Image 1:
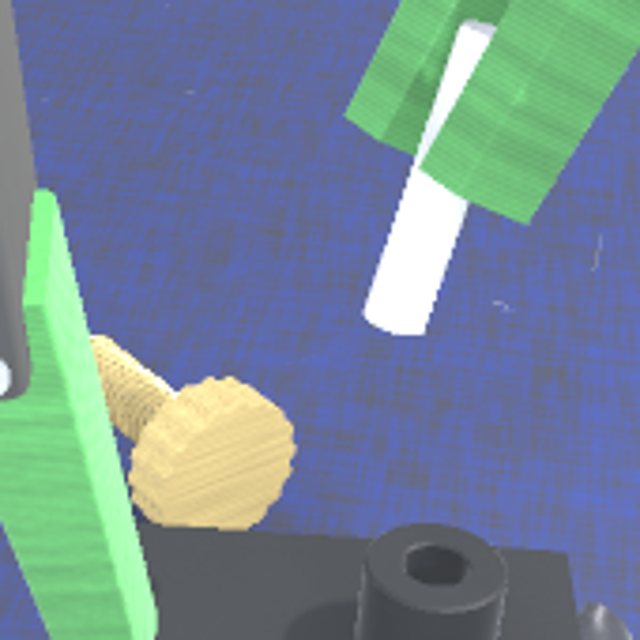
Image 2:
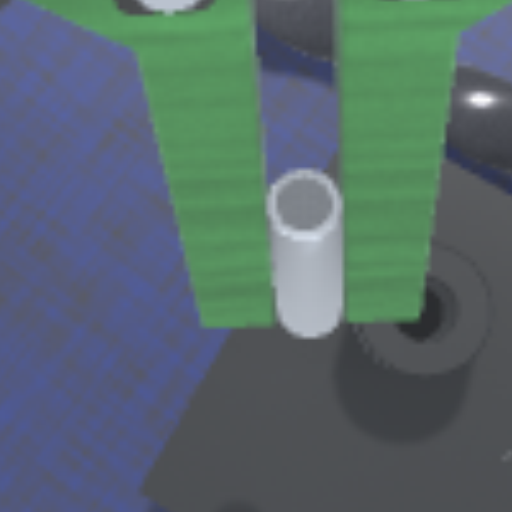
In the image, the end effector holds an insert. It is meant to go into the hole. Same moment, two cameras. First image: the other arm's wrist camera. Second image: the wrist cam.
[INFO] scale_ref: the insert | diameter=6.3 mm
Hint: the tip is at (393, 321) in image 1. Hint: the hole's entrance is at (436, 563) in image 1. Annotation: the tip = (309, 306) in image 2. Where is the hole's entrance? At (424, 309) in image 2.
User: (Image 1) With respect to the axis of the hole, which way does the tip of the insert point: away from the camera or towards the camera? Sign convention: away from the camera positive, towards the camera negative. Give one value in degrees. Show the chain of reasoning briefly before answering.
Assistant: If it were straight, the insert would be seen about 60° from end-on
It's seen about 69° from end-on
Its rear end leans 69 - 60 = 9° away from the camera, so its tip points towards the camera
Answer: -9
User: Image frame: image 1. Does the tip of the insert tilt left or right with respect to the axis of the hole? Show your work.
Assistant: Tip at (393, 321)
30 mm back along its center line: (491, 39)
If it were straight, that would be at (425, 41)
The difference has a component of 64.6 px right
At about 10.76 px/mm, that's 64.6 / 10.76 = 6.0 mm
Its rear end leans asin(6.0 / 30) = 12° that way, so its tip points left
Answer: left
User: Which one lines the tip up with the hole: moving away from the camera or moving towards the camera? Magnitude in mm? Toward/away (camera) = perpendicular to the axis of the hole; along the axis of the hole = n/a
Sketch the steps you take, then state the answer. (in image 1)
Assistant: Tip at (393, 321), hole at (436, 563)
Gap along the axis ≈ 22.4 mm
Pushed straight in, it lands at (373, 499)
Its miss has a component of 55.9 px away from the camera
Scale that way ≈ 5.62 px/mm
Offset = 55.9 / 5.62 = 9.9 mm
Answer: towards, 9.9 mm
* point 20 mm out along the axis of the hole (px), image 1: (459, 402)
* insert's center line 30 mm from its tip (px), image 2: (304, 206)
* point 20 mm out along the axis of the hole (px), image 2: (436, 306)
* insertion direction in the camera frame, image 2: [0.10, 0.14, 0.98]
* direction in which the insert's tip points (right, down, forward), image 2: [0.11, 0.39, 0.91]
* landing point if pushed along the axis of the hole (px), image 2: (310, 310)
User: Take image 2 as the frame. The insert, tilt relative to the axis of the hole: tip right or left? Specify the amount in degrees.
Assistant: 0 degrees
